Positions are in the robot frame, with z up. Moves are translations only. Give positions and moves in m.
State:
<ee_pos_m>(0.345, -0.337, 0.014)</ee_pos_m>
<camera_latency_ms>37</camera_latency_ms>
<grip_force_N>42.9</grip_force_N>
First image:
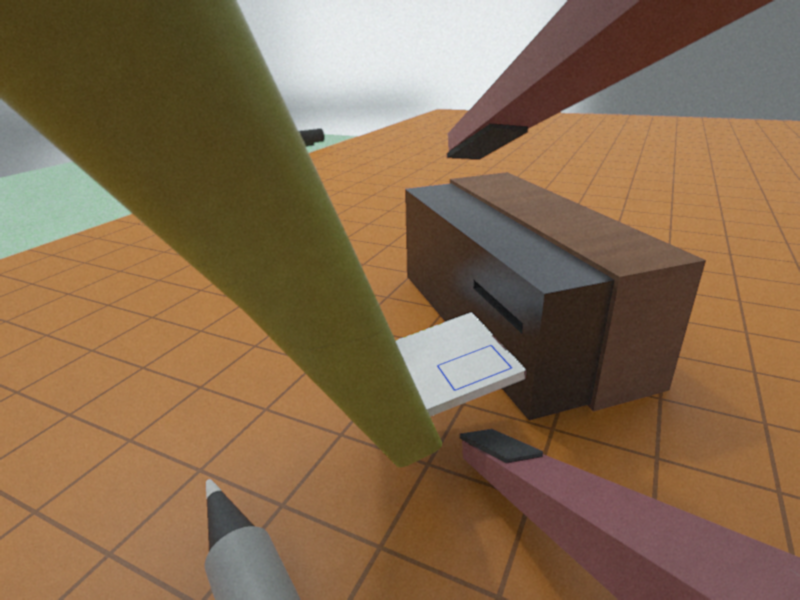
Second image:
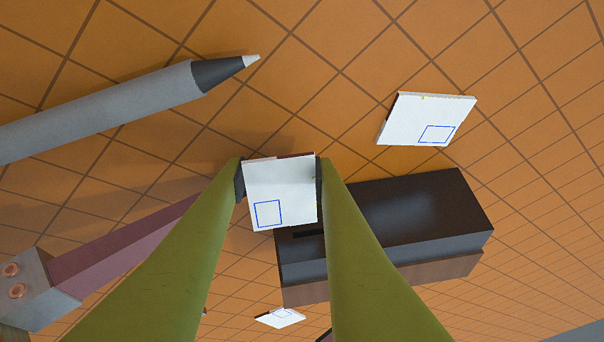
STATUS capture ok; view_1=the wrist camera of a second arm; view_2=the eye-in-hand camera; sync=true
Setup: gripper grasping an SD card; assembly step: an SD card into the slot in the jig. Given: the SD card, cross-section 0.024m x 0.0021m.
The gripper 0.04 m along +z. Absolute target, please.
(0.345, -0.337, 0.054)
